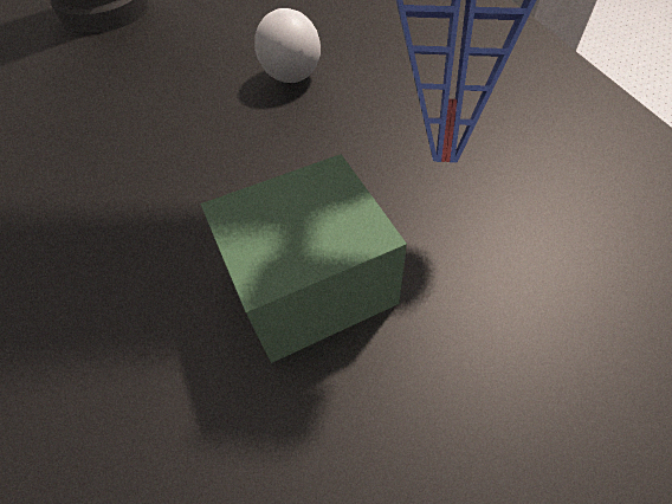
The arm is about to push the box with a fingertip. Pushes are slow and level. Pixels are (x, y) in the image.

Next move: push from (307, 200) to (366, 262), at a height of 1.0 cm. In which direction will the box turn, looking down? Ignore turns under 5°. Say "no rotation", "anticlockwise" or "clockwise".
clockwise
